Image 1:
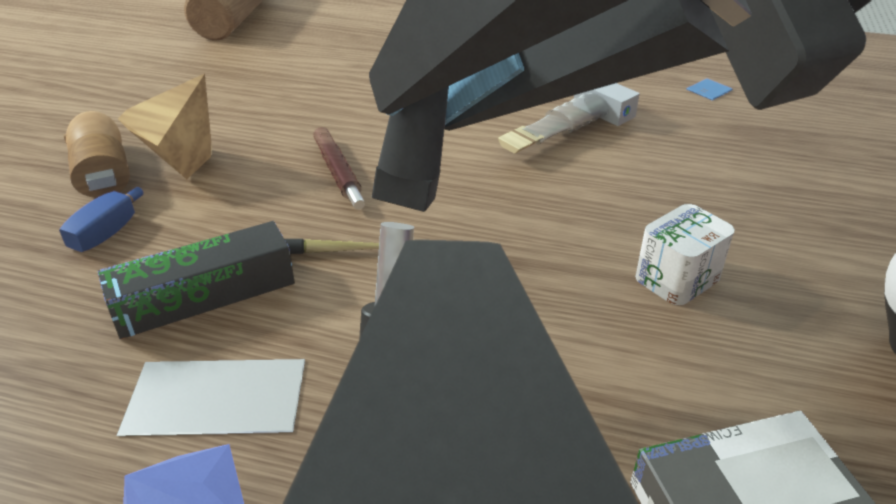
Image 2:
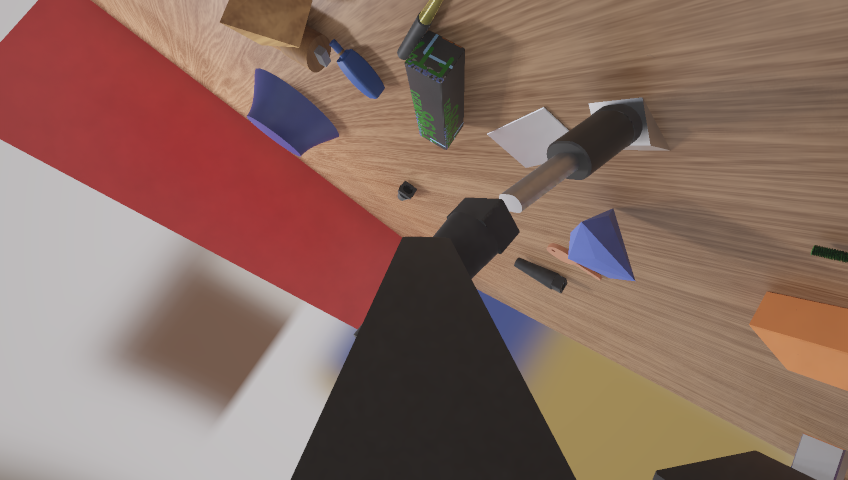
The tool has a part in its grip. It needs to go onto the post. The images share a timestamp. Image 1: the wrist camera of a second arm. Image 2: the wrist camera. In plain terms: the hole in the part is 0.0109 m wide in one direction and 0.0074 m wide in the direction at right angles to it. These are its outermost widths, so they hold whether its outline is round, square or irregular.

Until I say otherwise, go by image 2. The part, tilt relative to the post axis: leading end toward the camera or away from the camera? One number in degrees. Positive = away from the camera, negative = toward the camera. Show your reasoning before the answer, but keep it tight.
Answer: If it were straight, the part would be seen about 62° from end-on
It's seen about 60° from end-on
Its tail end leans 62 - 60 = 2° toward the camera, so its leading end points away from the camera
Answer: 2

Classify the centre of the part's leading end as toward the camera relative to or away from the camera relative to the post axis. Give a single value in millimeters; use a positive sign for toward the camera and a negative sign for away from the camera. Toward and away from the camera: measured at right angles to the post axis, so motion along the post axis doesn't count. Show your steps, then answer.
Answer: Image 2: leading end at (491, 214), post at (510, 203)
Image 1: leading end at (403, 198), post at (397, 225)
Let g be the gap along the axis, d the offset away from image 2's camera, and s the offset downward in image 2
s ≈ -0.6 mm
In image 2 it looks 6.2 mm out along the axis: 0.85 g + 0.52 d = 6.2
In image 1 it looks 1.2 mm across the axis (right is positive): -0.97 d + 0.25 s = 1.2
Solving: g = 8.1 mm, d = -1.4 mm
Answer: 1.4

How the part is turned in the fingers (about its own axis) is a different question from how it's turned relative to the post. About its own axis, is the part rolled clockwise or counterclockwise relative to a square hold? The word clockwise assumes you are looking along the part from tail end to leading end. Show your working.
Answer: Across its leading end, its midline runs from (482, 197) to (500, 230)
Square in the fingers, that would run from (492, 200) to (491, 226)
So it's rolled about 33° counterclockwise
Answer: Counterclockwise

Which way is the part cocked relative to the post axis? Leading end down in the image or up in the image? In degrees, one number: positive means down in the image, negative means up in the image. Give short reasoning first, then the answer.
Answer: Leading end at (491, 214)
10 mm back along its center line: (471, 236)
If it were straight, that would be at (467, 232)
The difference has a component of 5.9 px down in the image
At about 3.41 px/mm, that's 5.9 / 3.41 = 1.7 mm
Its tail end leans asin(1.7 / 10) = 10° that way, so its leading end points up in the image
Answer: -10

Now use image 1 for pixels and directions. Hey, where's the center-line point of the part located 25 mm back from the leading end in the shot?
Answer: (417, 116)

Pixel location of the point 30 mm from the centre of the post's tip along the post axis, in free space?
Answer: (405, 124)

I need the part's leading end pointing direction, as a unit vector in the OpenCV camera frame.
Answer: [-0.18, 0.89, 0.42]

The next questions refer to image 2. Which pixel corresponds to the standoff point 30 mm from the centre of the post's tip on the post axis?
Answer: (436, 257)

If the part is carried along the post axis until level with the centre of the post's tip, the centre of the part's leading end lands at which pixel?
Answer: (510, 200)

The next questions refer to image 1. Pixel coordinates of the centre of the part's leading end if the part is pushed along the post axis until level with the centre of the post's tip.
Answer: (401, 225)
